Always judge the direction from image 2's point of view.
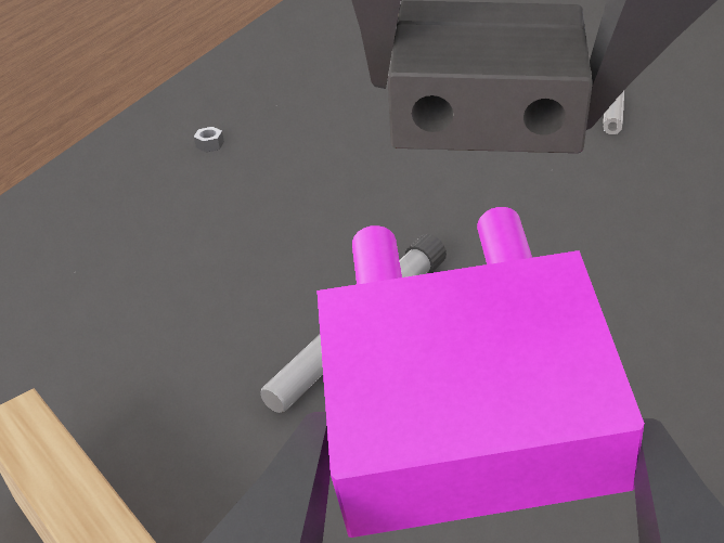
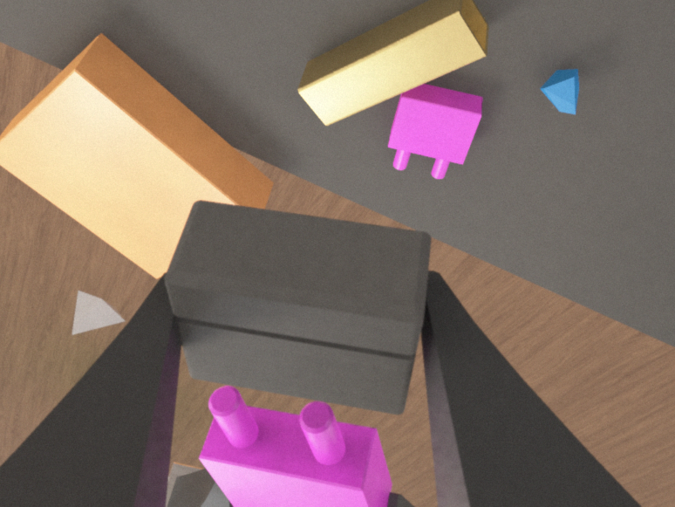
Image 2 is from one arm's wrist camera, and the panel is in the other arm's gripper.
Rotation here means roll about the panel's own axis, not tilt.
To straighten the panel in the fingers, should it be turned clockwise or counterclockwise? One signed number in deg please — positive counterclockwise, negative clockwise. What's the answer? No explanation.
3
